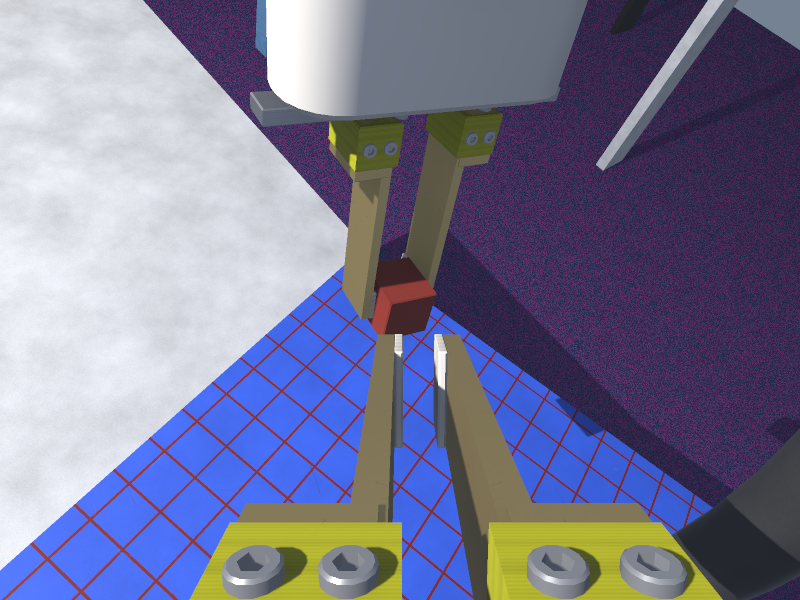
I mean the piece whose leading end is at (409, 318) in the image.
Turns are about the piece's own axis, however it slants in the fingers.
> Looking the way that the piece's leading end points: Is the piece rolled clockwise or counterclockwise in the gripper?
Counterclockwise

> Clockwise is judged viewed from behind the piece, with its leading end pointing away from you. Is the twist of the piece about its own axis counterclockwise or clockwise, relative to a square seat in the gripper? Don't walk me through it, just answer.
Counterclockwise

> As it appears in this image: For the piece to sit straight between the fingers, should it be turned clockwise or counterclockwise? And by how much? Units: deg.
Counterclockwise, 3 degrees
